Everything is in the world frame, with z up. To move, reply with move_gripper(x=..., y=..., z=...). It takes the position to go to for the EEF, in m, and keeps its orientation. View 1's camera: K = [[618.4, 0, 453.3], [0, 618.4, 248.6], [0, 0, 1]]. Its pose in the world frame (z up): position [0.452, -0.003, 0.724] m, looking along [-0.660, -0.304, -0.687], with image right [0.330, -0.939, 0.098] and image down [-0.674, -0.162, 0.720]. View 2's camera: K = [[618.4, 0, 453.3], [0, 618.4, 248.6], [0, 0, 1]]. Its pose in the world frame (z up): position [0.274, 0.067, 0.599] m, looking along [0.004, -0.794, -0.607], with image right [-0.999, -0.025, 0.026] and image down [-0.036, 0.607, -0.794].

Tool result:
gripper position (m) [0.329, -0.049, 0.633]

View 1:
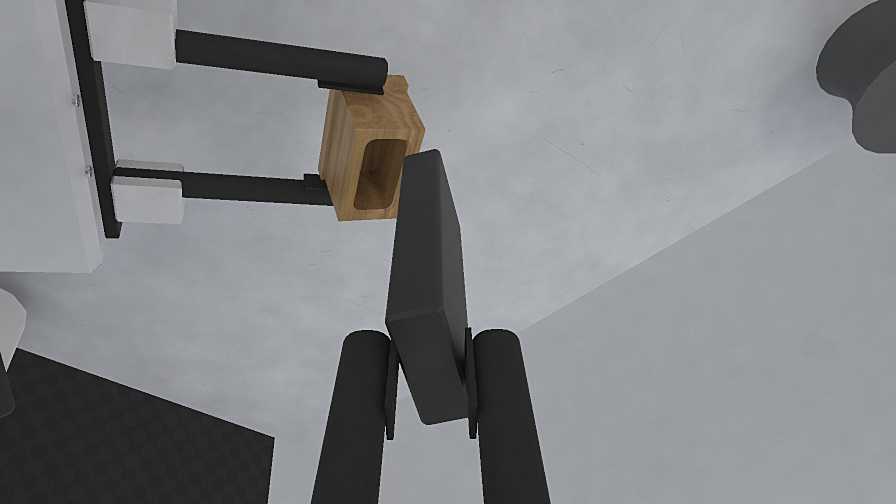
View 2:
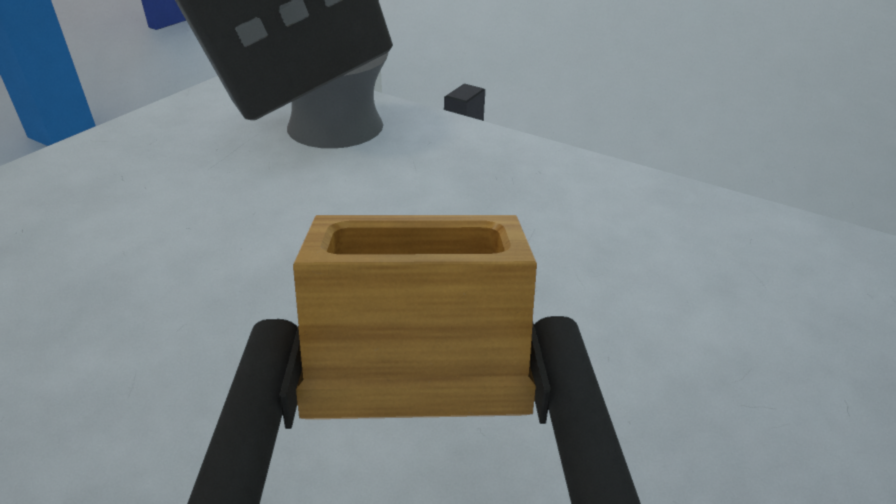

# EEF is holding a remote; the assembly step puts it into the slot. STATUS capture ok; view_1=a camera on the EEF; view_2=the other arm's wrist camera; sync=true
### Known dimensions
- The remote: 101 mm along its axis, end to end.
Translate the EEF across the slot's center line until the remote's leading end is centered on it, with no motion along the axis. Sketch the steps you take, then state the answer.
Now at [0.329, -0.049, 0.633]
Move by [-0.023, 0.005, 0.002]
x: 0.329 - 0.023 = 0.306
y: -0.049 + 0.005 = -0.044
z: 0.633 + 0.002 = 0.635
So: move_gripper(x=0.306, y=-0.044, z=0.635)
